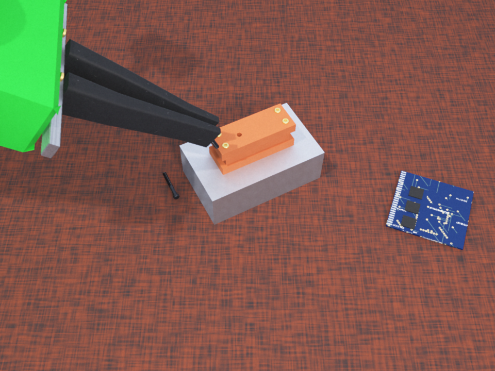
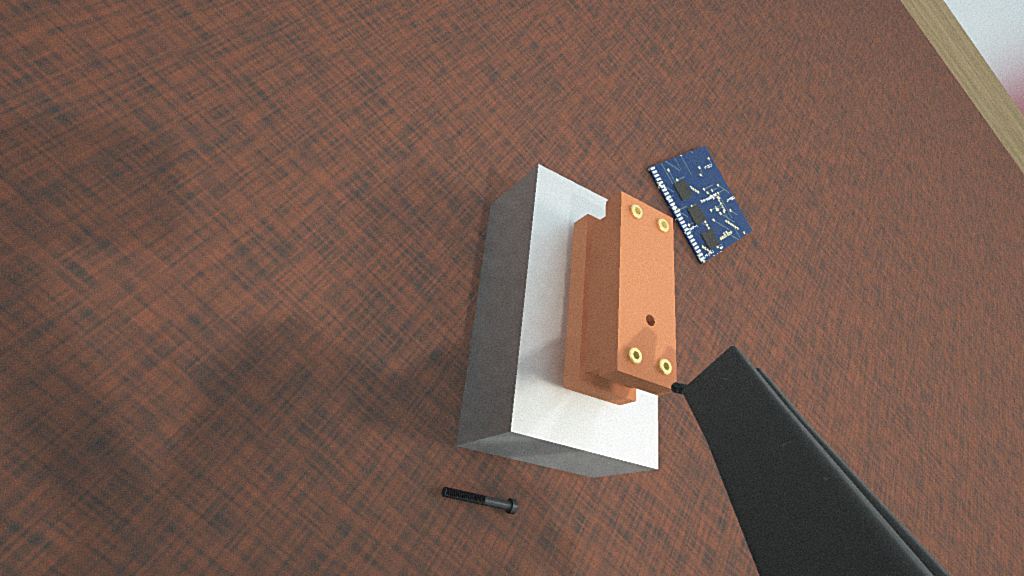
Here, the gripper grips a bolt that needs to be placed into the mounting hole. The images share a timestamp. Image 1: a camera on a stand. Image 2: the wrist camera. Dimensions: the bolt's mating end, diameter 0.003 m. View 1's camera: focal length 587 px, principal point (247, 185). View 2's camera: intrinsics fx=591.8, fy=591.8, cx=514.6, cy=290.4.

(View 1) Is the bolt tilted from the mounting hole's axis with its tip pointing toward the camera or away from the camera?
Away
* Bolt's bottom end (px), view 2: (675, 387)
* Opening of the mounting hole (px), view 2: (650, 320)
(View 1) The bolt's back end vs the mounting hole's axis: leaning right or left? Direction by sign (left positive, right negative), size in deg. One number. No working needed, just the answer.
21
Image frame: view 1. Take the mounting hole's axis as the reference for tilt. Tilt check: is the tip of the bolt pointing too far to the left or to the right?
right
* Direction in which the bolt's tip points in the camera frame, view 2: [-0.39, 0.02, 0.92]
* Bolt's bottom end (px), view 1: (217, 147)
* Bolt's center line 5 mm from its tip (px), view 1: (214, 143)
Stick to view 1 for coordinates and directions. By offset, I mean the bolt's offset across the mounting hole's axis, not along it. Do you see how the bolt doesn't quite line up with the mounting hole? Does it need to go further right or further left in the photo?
It needs to go further right.
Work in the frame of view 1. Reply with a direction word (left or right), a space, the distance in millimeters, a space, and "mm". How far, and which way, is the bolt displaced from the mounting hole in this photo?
left 15.4 mm
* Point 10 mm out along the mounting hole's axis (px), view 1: (239, 125)
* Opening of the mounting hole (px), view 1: (239, 134)
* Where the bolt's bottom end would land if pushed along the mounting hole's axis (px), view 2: (664, 390)
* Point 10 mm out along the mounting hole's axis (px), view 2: (676, 309)
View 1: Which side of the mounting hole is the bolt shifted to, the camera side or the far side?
The camera side, 13.3 mm.
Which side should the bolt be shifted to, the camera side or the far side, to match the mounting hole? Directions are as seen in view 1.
The far side, 13.3 mm.
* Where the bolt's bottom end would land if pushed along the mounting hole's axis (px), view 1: (217, 150)
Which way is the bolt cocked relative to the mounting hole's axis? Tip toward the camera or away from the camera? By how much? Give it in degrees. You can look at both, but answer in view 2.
Hard to tell from this view: probably between 3° toward and 27° away. I'd look again from closer, or from another side.
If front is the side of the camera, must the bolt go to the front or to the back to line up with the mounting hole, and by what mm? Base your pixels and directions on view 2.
To the back, 4.6 mm.
